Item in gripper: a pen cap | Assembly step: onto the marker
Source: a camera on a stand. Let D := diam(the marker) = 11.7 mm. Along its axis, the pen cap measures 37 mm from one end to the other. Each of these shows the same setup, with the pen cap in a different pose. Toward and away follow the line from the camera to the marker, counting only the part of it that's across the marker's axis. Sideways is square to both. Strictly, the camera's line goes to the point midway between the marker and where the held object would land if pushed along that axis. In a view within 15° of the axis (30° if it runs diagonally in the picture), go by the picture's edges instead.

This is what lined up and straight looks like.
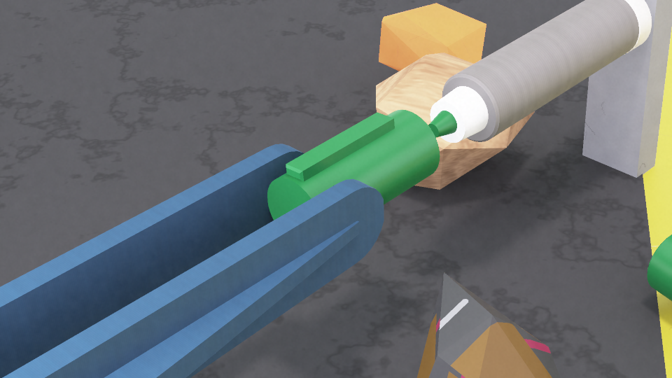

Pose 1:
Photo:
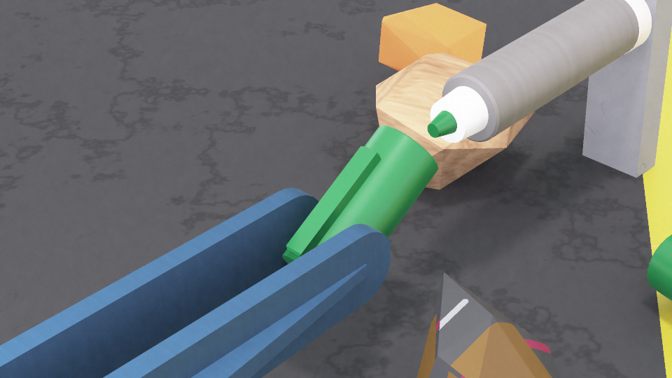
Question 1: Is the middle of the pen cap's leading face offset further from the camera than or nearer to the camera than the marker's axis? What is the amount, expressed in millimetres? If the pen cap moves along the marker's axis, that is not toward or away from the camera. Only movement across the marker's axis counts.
2.2 mm further
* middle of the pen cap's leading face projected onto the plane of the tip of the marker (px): (428, 135)

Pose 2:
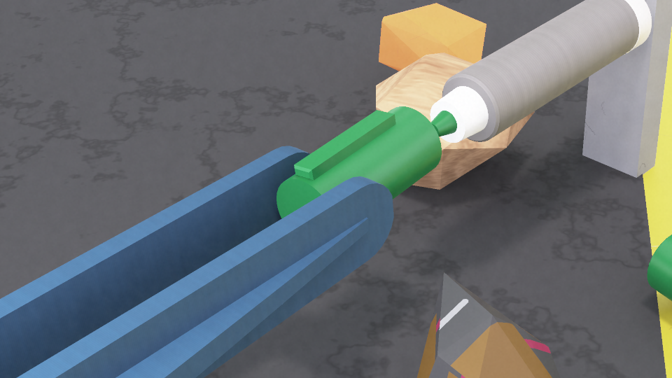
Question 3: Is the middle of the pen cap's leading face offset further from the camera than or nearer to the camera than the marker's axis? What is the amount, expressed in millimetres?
1.8 mm further
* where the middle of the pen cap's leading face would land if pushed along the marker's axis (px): (426, 130)

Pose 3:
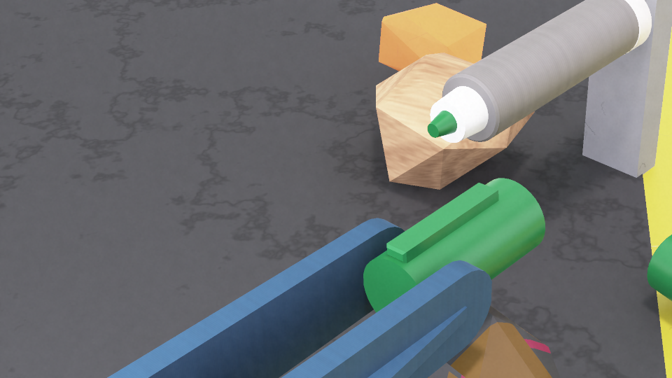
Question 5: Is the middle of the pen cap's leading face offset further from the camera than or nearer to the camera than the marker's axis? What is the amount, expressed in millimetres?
20.8 mm nearer
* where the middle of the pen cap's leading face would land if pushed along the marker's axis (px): (547, 190)

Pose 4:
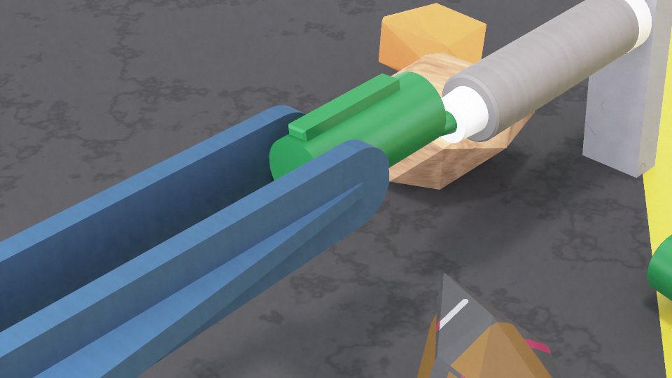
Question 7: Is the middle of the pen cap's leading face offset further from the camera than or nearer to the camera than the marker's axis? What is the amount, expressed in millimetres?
8.5 mm nearer
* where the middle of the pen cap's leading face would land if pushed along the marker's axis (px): (439, 93)

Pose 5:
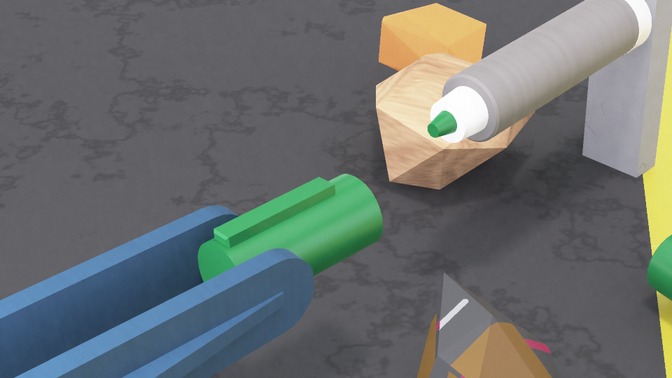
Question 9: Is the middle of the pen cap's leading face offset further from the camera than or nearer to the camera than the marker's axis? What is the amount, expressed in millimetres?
3.7 mm further
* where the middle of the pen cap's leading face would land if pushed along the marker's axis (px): (437, 158)

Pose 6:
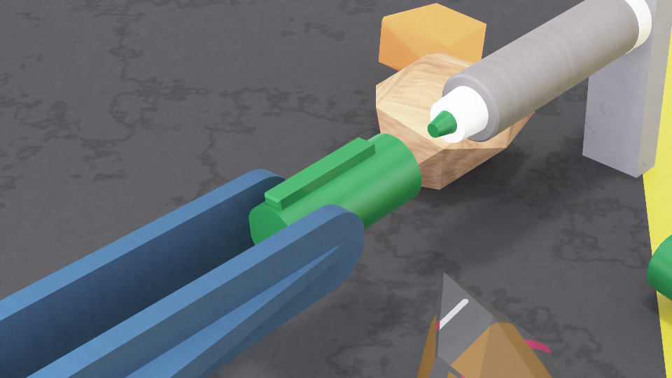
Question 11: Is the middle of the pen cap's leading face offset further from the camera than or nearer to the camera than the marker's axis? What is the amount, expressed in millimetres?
5.0 mm further
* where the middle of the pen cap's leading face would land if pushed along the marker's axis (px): (426, 147)

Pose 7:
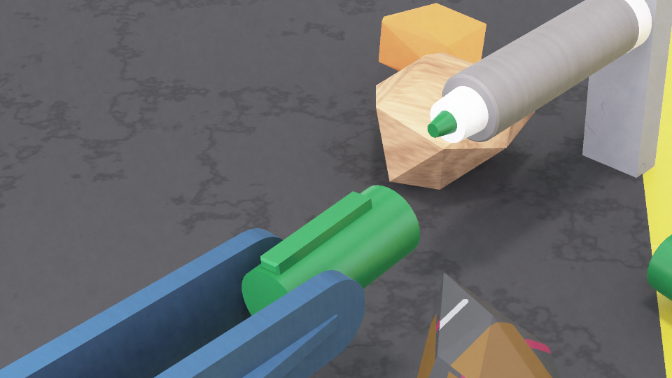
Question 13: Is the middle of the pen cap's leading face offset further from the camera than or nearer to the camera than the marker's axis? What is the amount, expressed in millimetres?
2.4 mm nearer
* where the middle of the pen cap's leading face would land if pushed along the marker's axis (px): (465, 170)
